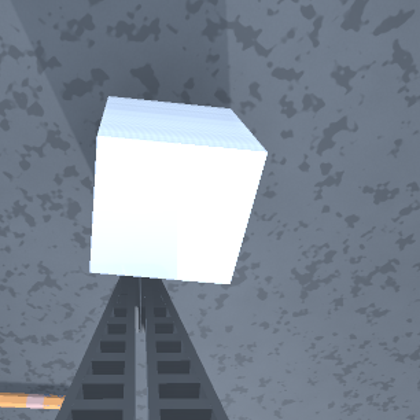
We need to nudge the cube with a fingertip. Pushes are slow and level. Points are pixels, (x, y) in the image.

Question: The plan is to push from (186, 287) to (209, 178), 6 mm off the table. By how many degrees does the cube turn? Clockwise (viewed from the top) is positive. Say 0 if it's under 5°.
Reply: -23
